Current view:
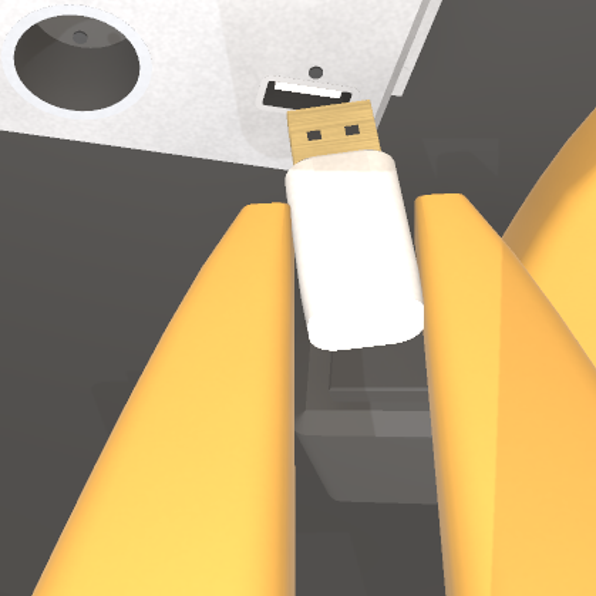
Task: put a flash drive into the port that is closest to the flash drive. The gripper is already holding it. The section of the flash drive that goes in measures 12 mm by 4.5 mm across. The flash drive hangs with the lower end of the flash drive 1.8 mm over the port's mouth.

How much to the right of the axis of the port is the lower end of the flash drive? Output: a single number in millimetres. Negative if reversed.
3.0
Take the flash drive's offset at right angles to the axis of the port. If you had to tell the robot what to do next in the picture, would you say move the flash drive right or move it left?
I'd say move it left.
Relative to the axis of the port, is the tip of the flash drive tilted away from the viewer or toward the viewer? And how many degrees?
toward, 1°
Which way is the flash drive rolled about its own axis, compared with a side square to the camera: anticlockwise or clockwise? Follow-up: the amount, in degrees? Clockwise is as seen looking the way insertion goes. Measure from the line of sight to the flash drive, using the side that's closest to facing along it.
clockwise, 5°
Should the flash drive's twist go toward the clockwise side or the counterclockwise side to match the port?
clockwise
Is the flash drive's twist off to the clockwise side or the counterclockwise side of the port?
counterclockwise
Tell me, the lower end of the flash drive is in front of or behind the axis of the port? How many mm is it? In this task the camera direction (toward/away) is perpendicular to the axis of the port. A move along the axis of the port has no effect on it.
behind, 1.8 mm
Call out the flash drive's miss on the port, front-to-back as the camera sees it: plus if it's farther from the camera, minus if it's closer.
+1.8 mm
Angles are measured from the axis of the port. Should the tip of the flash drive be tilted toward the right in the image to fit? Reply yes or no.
yes
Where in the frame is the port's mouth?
(306, 98)
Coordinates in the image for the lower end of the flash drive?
(328, 115)
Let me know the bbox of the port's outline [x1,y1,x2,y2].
[261, 80, 352, 116]
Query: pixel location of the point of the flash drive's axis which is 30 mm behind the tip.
(358, 281)
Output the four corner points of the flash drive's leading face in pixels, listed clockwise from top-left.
(285, 109), (370, 98), (370, 120), (288, 131)
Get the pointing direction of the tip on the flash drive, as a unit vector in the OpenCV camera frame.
[-0.05, -0.79, 0.61]
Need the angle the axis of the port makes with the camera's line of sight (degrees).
43°
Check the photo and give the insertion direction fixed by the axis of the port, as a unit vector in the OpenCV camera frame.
[0.03, -0.79, 0.62]
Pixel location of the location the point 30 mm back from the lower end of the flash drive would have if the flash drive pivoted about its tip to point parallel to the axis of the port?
(338, 279)
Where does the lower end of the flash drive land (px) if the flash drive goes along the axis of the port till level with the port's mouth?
(328, 106)
